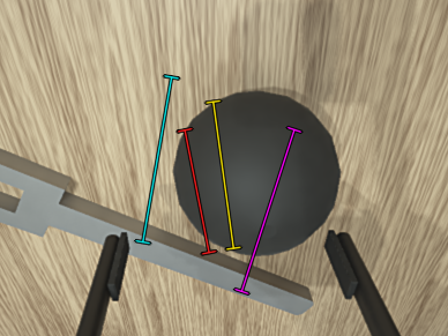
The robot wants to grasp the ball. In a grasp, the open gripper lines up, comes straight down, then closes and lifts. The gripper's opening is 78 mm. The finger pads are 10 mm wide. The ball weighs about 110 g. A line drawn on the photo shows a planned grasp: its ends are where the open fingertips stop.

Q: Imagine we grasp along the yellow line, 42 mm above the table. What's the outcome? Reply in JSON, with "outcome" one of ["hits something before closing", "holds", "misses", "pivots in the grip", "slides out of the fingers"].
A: {"outcome": "holds"}
